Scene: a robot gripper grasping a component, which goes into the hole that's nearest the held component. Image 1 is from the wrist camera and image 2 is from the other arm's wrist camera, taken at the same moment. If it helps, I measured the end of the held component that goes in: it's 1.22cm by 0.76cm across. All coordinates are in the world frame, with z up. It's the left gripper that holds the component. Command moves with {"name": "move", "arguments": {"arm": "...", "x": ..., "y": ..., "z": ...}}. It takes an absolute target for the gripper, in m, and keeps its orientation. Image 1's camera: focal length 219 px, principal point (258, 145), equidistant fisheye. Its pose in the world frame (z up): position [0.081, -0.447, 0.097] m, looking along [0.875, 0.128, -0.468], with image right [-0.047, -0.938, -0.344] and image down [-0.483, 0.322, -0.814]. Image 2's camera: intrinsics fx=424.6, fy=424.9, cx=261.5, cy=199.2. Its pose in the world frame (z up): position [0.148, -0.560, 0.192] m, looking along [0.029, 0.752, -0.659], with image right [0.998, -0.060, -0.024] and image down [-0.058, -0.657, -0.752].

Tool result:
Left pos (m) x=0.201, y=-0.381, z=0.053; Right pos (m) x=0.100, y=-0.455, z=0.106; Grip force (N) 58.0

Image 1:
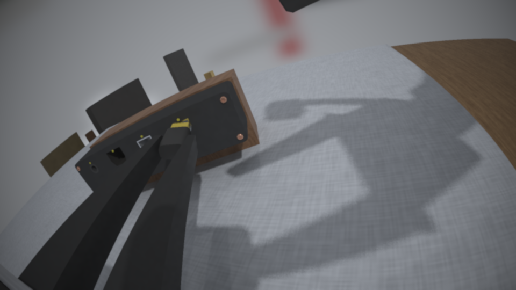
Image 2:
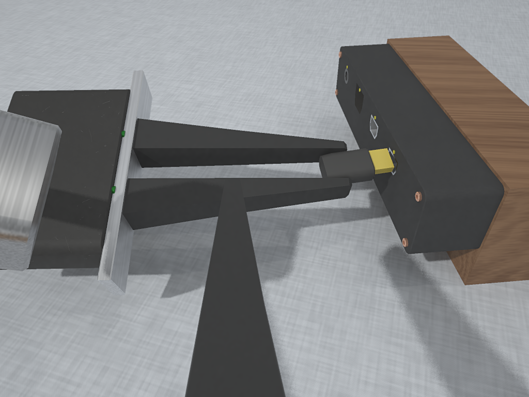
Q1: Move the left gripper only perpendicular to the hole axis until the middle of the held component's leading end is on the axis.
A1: {"name": "move", "arguments": {"arm": "left", "x": 0.201, "y": -0.381, "z": 0.052}}
